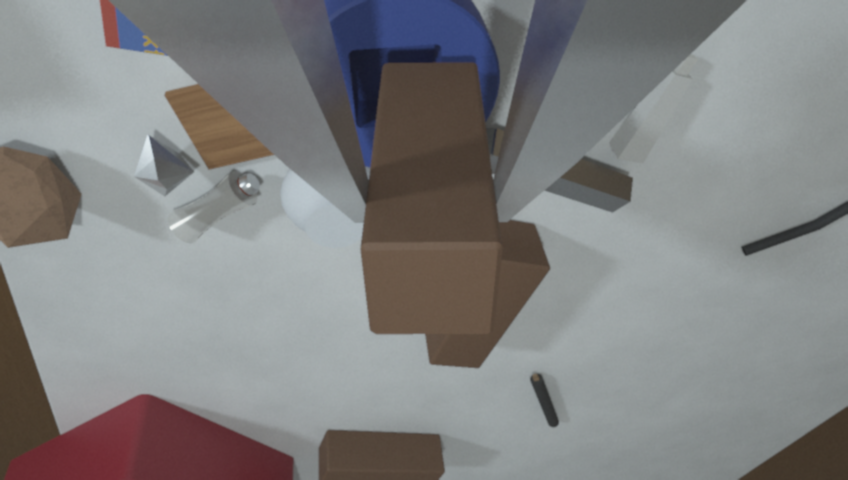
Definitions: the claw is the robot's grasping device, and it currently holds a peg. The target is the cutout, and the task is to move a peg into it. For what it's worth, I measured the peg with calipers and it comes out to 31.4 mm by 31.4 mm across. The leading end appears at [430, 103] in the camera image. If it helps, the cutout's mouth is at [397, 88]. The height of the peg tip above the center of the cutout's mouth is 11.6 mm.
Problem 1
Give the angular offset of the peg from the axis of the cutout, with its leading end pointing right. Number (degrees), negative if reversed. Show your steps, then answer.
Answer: Leading end at [430, 103]
50 mm back along its center line: [430, 192]
If it were straight, that would be at [452, 201]
The difference has a component of 19.9 px left
At about 3.5 px/mm, that's 19.9 / 3.5 = 5.7 mm
Its rear end leans asin(5.7 / 50) = 7° that way, so its leading end points right
=> 7
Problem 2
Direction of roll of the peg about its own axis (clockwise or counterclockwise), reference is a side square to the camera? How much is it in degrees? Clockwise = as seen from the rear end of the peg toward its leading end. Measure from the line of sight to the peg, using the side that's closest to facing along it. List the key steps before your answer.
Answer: Across its leading end, its midline runs from [388, 104] to [472, 103]
Square to the camera, that would run from [388, 104] to [472, 103]
So it's rolled about 0°
=> 0°
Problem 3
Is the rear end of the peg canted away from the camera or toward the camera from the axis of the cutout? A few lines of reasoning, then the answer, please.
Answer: If it were straight, the peg would be seen about 34° from end-on
It's seen about 29° from end-on
Its rear end leans 34 - 29 = 5° toward the camera, so its leading end points away from the camera
=> toward
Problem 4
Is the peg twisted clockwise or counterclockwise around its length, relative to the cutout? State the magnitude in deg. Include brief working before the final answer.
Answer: Across its leading end, its midline runs from [388, 104] to [472, 103]
Matched to the cutout, that would run from [388, 104] to [472, 103]
So it's rolled about 0°
=> 0°
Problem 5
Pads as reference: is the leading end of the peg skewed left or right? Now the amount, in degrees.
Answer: 0°
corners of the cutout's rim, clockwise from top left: [347, 50], [441, 43], [440, 121], [356, 128]
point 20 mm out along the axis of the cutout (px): [402, 120]
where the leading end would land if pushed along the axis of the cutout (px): [426, 85]
